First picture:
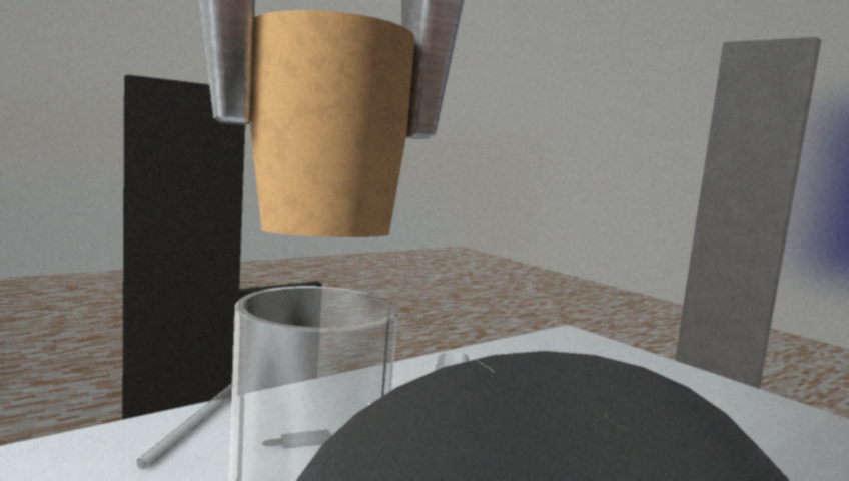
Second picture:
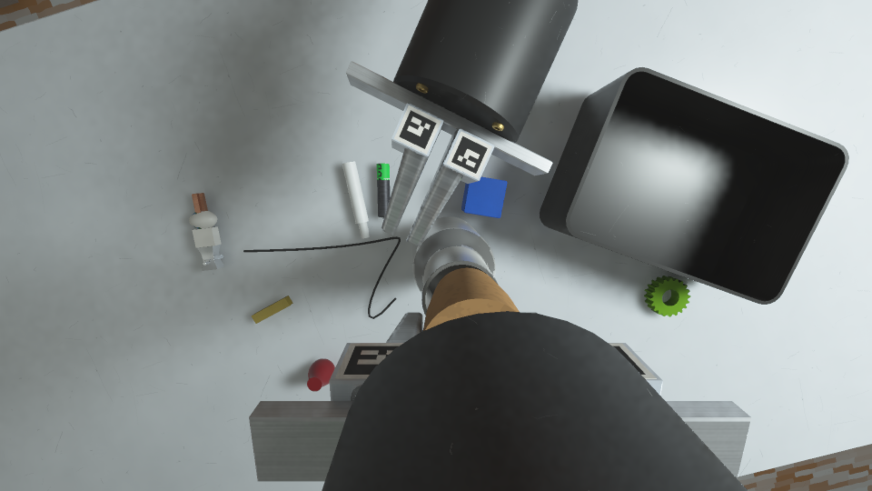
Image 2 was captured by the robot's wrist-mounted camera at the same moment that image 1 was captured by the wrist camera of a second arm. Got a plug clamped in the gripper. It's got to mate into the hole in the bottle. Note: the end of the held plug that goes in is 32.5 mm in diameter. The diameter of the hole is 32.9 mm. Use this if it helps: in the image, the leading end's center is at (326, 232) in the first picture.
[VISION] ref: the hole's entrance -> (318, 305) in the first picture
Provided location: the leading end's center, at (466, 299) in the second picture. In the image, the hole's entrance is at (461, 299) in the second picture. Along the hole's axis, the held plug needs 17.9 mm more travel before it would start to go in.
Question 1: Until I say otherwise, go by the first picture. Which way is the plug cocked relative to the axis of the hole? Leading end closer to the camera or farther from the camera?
closer
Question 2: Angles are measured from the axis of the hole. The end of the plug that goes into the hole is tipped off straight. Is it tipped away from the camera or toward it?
toward
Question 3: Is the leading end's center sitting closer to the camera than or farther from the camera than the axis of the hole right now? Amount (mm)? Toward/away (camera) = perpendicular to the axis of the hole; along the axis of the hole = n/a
6 mm closer
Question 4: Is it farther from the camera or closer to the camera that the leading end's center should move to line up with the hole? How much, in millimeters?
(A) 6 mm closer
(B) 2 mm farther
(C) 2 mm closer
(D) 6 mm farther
D
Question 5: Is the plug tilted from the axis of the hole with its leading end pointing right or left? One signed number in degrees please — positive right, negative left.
1
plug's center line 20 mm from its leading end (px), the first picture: (329, 138)
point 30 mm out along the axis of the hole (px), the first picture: (326, 173)
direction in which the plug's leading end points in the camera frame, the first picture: [-0.05, 1.00, 0.08]
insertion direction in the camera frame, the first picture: [-0.08, 0.98, 0.16]
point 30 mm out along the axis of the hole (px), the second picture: (466, 323)
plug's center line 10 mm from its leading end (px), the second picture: (468, 309)
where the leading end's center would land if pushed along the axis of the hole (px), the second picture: (463, 288)
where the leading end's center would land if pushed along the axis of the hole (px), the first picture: (322, 312)
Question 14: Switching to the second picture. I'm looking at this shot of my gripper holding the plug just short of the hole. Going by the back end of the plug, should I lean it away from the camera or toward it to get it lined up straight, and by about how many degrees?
Toward the camera, 5°
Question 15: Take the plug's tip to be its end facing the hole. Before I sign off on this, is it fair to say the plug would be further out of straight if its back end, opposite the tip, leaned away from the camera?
Yes
